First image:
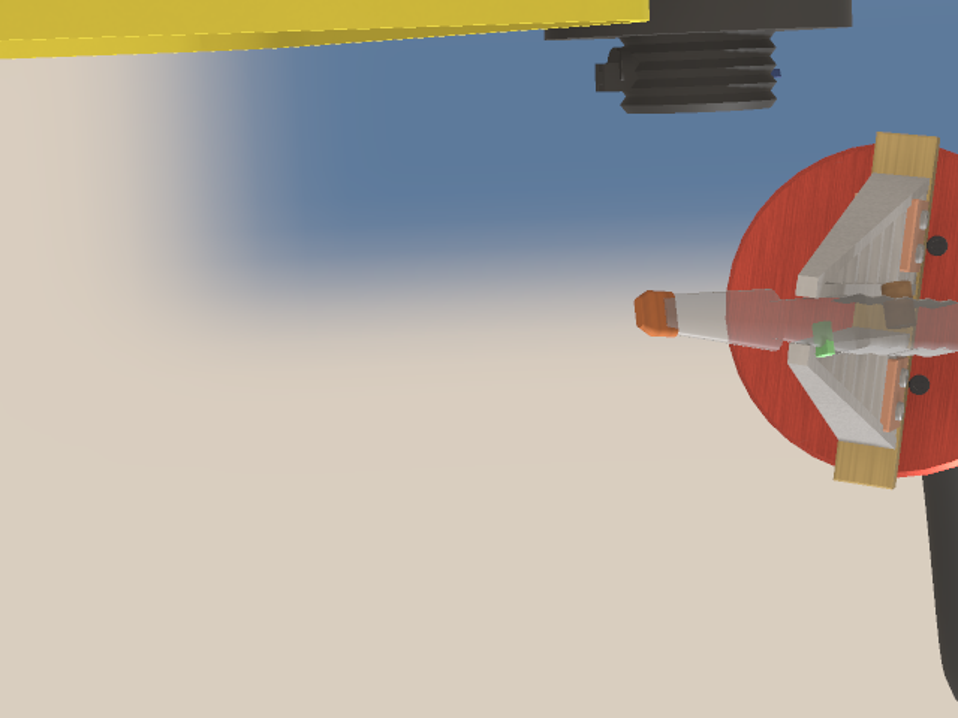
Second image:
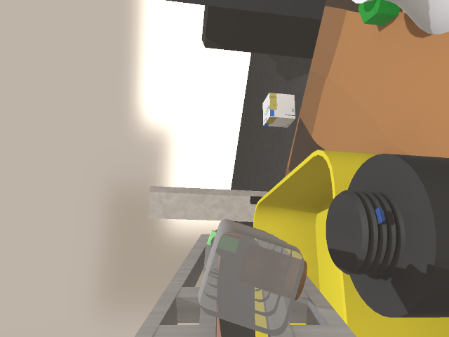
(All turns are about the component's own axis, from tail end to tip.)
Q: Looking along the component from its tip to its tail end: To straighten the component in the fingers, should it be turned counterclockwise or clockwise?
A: clockwise
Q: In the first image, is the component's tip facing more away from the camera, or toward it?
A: toward
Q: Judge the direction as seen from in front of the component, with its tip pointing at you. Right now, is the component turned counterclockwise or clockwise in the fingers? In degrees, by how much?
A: counterclockwise, 17.7 degrees
